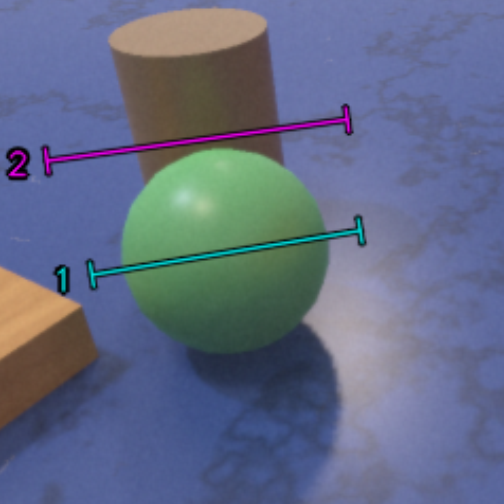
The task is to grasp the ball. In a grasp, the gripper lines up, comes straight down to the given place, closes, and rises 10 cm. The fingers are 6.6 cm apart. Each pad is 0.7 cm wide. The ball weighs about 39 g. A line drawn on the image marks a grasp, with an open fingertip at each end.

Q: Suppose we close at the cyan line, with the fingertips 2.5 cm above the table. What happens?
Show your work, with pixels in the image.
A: Open fingertips: (91, 274) and (360, 230)
Way in: clear.
The fingers overlap it by 2.5 cm from their tips.
Width at the pads: 4.9 cm
Once gripped, the pads press on it head-on.
Weight: about 39 g
Center of mass: (228, 251), 0.0 cm horizontally from the middle of where it's gripped
The pads can hold that.
Answer: It's held firmly, and lifts cleanly.
